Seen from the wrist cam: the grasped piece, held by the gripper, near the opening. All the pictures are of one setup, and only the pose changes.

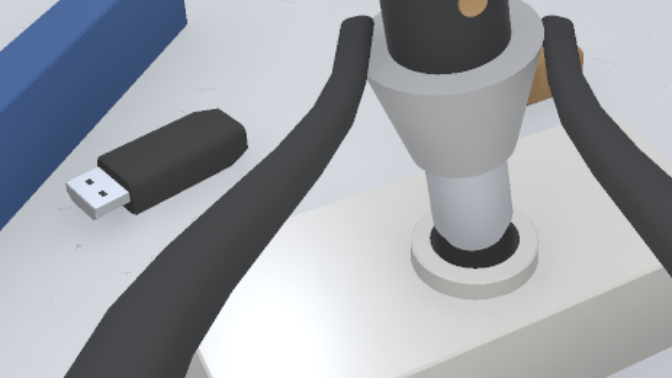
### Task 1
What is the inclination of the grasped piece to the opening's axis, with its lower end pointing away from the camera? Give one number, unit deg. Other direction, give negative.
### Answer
3
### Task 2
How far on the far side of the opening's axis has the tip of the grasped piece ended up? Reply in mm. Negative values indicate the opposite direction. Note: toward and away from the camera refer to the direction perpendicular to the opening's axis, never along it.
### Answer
2
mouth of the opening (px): (474, 237)
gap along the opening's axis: 1 mm

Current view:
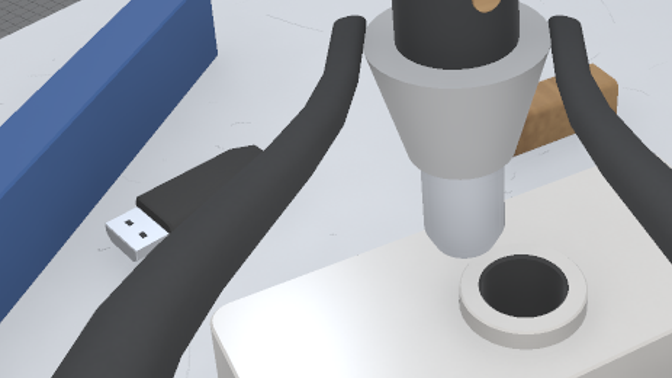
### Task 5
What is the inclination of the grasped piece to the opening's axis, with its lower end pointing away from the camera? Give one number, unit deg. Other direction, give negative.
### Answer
0
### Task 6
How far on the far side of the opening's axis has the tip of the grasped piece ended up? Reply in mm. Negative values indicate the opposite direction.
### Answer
4
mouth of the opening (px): (523, 284)
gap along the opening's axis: 8 mm

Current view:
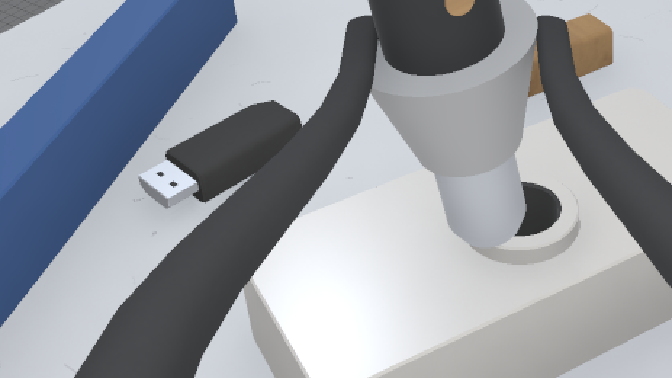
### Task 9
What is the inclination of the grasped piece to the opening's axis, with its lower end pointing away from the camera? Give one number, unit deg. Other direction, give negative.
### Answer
3
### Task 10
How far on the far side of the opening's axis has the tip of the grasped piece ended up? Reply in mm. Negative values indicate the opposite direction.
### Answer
-15
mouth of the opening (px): (520, 208)
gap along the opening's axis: 9 mm

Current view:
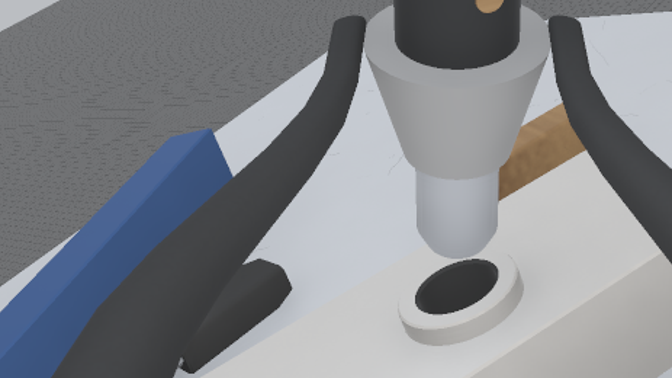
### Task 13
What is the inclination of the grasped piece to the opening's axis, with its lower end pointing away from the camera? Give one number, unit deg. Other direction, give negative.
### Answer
15
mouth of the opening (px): (456, 285)
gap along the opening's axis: 10 mm

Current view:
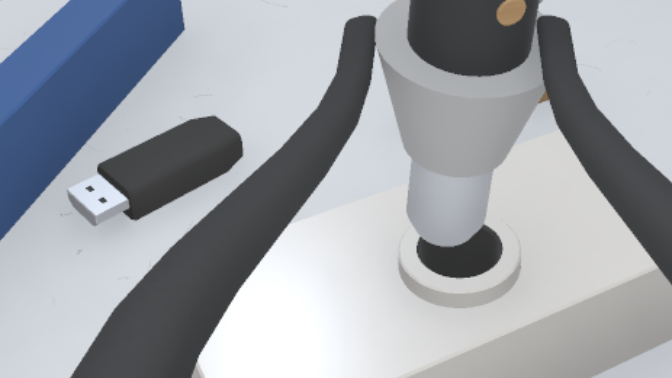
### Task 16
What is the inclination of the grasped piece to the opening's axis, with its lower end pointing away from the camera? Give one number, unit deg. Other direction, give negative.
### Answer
4
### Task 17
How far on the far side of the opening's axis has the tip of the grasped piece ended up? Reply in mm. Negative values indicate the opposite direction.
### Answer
-3
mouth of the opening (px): (459, 247)
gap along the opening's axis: 9 mm
